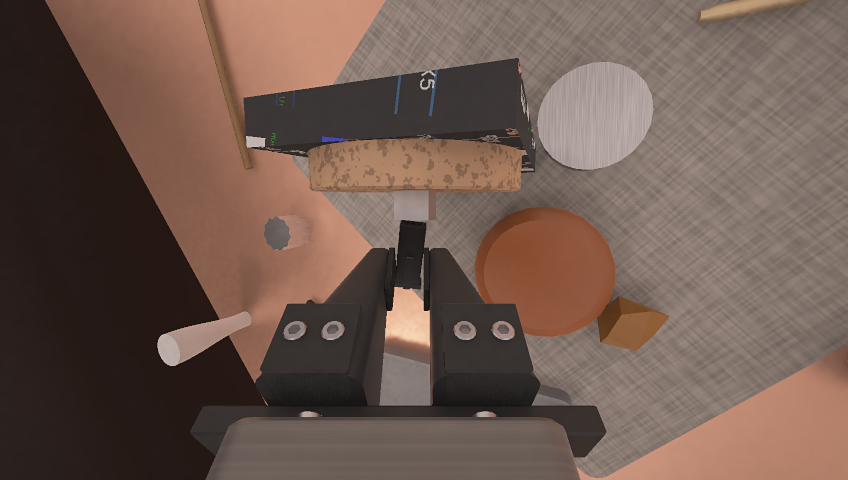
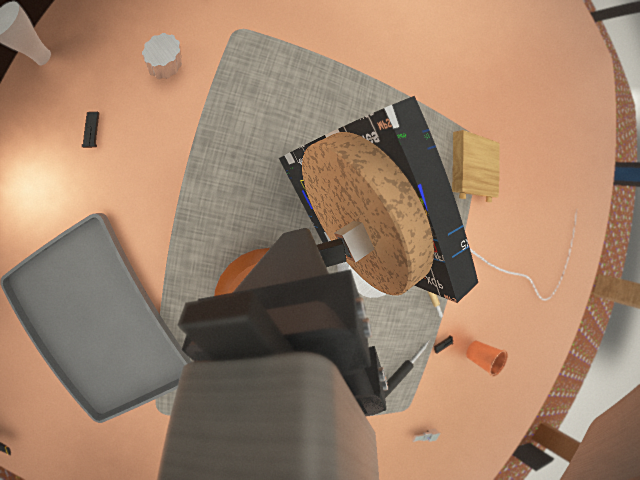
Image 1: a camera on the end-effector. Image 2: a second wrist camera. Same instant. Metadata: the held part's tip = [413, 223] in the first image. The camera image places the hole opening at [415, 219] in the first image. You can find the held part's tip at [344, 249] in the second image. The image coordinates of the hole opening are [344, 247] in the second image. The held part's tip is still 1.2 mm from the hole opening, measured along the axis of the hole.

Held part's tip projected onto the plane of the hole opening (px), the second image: [346, 248]
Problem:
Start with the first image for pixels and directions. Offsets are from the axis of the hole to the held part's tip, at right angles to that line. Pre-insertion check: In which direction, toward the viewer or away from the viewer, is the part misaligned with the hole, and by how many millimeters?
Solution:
Toward the viewer, 2 mm
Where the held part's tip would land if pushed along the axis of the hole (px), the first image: [413, 219]
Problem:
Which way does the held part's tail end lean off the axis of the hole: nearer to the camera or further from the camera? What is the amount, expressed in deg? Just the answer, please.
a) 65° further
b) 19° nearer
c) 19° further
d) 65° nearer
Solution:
c
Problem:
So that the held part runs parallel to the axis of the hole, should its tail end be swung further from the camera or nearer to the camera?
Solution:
Nearer
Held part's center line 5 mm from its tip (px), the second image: [331, 253]
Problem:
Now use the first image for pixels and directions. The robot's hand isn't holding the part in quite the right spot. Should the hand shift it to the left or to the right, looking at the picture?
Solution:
It should shift it to the right.
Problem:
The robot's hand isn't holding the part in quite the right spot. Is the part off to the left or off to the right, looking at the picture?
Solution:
It's off to the left.
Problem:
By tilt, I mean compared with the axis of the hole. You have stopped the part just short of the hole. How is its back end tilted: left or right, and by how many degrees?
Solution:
Left, 6°
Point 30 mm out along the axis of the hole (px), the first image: [415, 303]
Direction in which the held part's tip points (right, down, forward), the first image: [0.11, -0.89, -0.45]
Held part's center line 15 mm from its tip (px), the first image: [409, 261]
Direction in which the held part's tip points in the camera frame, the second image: [0.96, -0.26, 0.06]
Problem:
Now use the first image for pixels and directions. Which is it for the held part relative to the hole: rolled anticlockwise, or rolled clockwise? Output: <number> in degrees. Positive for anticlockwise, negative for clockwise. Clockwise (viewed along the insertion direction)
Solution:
-21
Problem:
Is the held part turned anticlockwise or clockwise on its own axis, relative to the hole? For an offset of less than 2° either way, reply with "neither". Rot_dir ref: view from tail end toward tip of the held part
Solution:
Clockwise
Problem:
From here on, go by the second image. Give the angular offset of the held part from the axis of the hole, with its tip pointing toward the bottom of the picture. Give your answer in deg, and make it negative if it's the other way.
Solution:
+18
